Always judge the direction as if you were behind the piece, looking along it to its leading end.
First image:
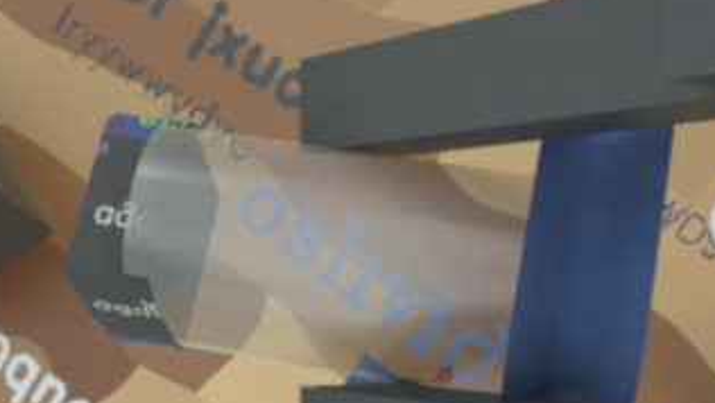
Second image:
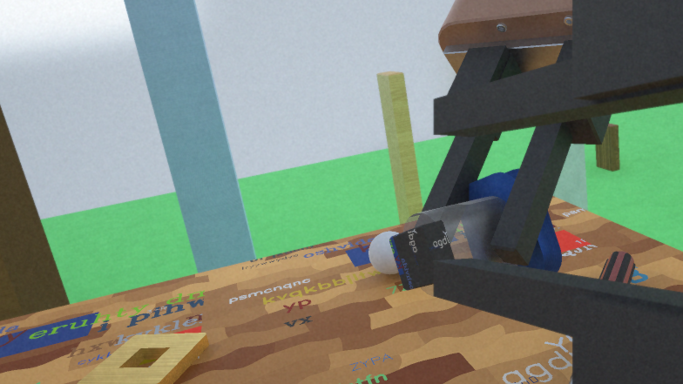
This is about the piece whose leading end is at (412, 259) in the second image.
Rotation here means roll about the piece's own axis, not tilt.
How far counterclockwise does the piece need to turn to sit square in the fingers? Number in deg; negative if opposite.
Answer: 23
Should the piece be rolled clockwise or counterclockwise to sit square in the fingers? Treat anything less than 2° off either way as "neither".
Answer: Counterclockwise
